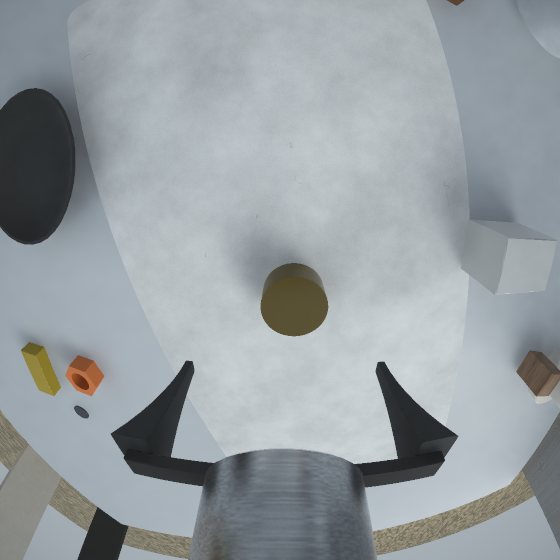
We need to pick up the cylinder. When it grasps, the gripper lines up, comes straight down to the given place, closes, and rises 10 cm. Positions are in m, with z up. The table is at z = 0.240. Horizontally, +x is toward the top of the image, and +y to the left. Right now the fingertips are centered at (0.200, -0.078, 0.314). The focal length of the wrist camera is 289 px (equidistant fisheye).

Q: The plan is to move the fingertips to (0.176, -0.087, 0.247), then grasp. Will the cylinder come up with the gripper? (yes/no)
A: no
